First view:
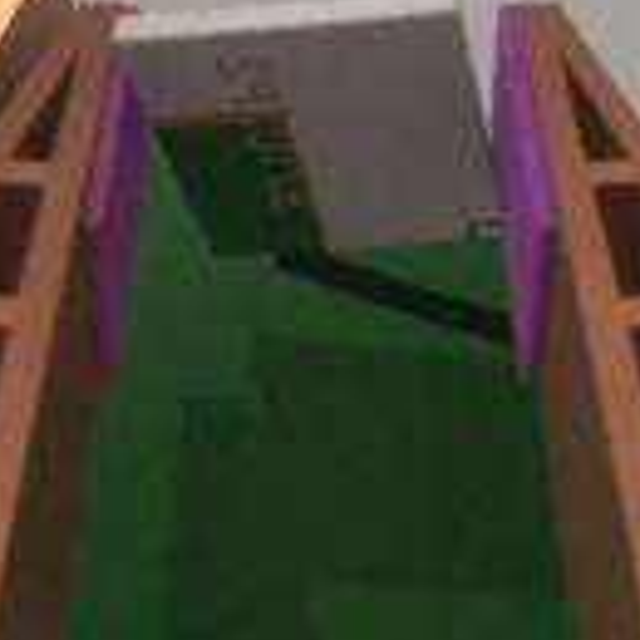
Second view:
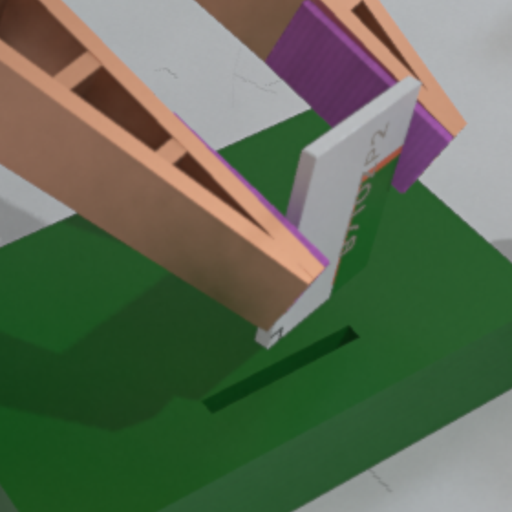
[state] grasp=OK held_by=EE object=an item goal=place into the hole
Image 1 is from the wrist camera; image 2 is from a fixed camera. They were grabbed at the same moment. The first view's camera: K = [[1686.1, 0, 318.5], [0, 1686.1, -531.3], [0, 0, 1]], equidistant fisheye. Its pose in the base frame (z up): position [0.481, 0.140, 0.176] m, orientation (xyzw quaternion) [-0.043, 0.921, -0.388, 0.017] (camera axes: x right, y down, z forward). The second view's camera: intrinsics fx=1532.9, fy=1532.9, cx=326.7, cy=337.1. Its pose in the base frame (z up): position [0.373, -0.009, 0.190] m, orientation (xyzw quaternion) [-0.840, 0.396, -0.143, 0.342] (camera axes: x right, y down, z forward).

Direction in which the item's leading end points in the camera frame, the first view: [0.17, 0.81, 0.56]
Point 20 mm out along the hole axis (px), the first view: (425, 223)
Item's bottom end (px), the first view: (357, 238)
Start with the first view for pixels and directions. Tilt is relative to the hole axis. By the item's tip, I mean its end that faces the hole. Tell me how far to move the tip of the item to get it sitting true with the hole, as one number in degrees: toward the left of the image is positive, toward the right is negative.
11.3°
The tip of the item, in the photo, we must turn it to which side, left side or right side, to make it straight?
left
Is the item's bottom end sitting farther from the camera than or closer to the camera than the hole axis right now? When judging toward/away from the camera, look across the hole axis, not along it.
Farther
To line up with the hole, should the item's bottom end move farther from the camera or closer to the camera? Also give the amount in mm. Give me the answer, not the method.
Closer, 1.6 mm
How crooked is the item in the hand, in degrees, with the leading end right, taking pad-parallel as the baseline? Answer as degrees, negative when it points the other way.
10.1
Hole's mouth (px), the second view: (282, 368)
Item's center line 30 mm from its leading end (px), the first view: (289, 32)
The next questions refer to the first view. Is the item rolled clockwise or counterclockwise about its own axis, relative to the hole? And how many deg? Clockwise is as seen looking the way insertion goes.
Counterclockwise, 20.8°
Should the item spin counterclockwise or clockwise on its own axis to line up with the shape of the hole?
Clockwise
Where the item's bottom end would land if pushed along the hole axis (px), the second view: (315, 353)
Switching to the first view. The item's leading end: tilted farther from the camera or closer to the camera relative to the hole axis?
Closer
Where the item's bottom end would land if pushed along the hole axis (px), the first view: (355, 276)
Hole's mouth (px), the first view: (411, 299)
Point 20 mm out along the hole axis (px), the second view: (274, 265)
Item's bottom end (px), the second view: (312, 302)
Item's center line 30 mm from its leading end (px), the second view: (361, 127)
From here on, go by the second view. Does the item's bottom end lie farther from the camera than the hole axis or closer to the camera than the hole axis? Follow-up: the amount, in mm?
Farther, 2.4 mm
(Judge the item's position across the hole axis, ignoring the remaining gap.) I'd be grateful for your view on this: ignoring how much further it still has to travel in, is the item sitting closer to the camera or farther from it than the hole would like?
farther
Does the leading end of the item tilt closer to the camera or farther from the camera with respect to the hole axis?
Closer
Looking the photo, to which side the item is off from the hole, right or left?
Right
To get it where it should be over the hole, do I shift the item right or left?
left
